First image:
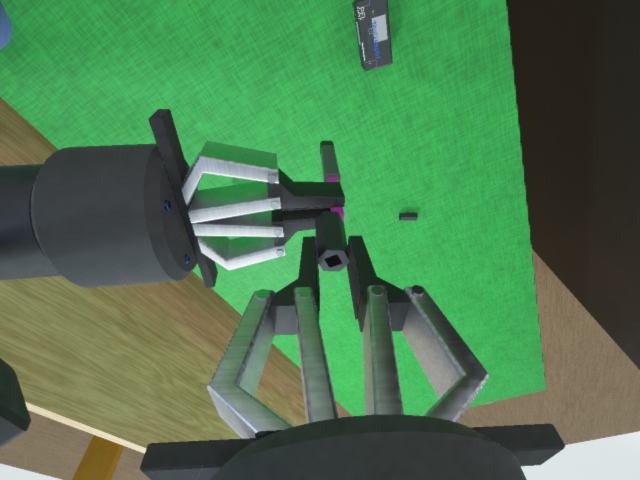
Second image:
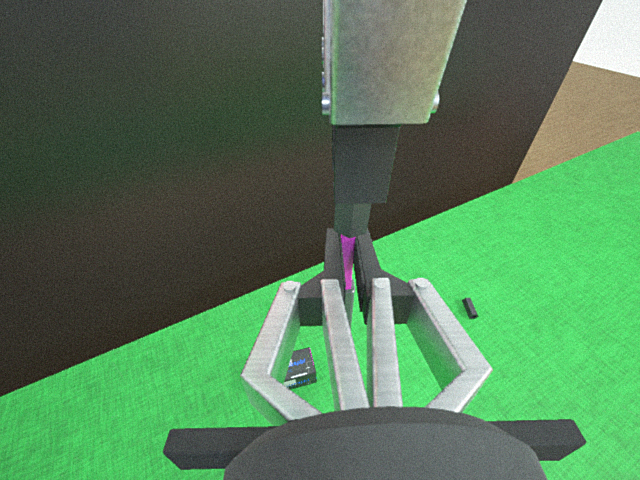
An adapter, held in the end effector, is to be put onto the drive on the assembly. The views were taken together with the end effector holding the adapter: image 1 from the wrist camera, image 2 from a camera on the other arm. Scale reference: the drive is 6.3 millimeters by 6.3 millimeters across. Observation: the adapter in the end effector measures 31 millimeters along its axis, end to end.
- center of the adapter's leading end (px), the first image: (329, 221)
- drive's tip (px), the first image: (338, 219)
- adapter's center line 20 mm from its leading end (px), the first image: (331, 246)
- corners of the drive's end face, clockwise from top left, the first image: (332, 214), (344, 213), (344, 223), (332, 223)
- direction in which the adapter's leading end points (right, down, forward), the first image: [-0.04, -0.66, 0.75]
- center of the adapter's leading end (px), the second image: (349, 226)
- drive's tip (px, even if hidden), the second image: (348, 222)
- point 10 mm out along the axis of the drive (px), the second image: (349, 203)
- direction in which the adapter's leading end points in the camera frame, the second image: [-0.02, 0.71, 0.70]
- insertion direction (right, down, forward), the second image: [0.02, 0.72, 0.70]
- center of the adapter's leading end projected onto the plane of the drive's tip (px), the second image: (349, 229)
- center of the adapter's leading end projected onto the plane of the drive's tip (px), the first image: (329, 219)
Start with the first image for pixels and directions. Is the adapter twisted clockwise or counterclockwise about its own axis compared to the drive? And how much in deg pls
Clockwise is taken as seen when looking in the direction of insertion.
24° counterclockwise
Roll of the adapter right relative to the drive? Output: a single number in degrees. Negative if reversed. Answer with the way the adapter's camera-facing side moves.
-24
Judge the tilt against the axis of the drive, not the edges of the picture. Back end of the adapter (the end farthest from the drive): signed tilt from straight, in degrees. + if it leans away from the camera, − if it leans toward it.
2°
